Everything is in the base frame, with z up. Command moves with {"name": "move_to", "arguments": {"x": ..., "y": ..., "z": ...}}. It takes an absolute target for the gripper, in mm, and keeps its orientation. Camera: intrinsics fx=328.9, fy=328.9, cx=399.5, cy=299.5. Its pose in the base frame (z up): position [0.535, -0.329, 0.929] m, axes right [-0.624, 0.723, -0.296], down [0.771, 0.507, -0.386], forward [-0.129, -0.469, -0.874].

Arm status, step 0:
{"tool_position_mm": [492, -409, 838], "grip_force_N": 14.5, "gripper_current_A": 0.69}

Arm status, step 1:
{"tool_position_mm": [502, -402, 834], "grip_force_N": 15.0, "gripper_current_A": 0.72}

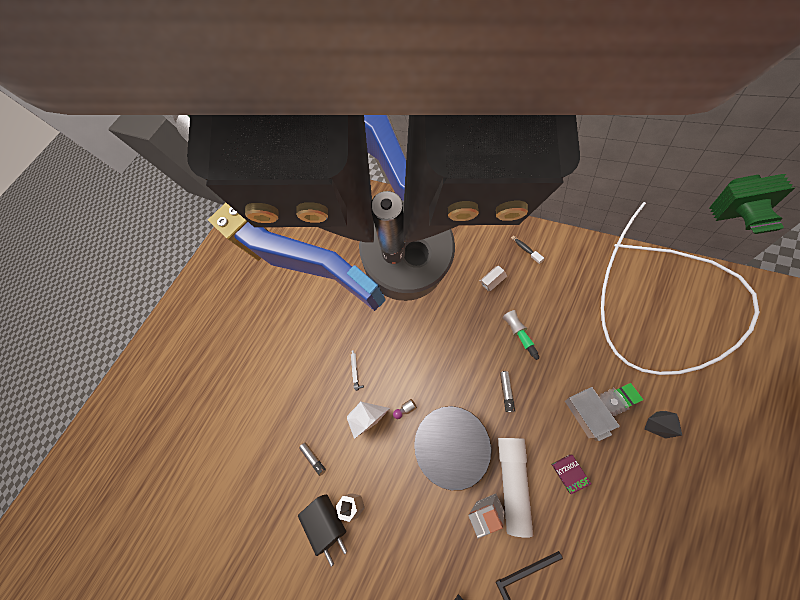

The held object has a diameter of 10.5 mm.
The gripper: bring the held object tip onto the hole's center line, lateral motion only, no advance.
{"name": "move_to", "arguments": {"x": 495, "y": -395, "z": 831}}

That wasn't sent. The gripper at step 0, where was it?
[492, -409, 838]
